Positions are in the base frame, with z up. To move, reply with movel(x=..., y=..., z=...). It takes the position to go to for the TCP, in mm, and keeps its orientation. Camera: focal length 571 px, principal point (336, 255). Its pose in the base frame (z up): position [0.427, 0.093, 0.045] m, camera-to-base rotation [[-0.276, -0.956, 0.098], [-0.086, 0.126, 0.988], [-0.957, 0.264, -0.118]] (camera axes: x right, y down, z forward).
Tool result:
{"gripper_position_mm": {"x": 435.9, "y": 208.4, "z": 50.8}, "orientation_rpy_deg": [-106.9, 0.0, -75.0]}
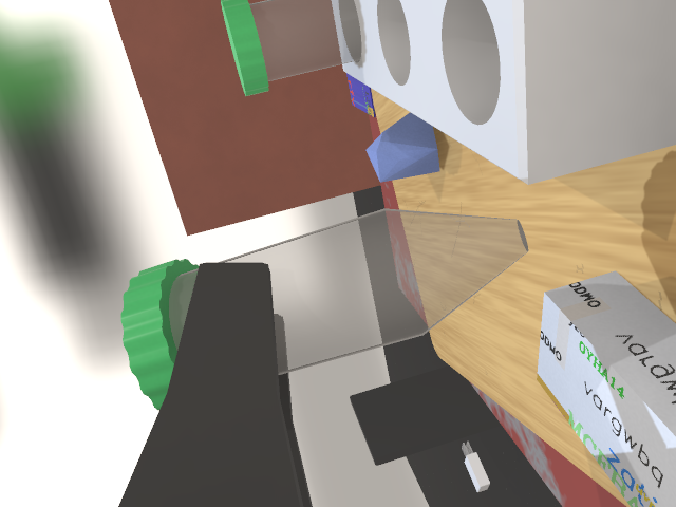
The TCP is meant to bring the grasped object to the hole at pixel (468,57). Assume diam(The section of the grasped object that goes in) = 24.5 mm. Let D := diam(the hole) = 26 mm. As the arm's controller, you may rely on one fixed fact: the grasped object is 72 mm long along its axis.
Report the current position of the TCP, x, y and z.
{"x": 435.9, "y": 208.4, "z": 50.8}
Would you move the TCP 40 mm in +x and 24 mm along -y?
movel(x=475.9, y=184.4, z=50.8)
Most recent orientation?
[-106.9, 0.0, -75.0]
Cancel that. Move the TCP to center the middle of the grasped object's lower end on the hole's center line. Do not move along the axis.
movel(x=472.0, y=212.7, z=50.8)
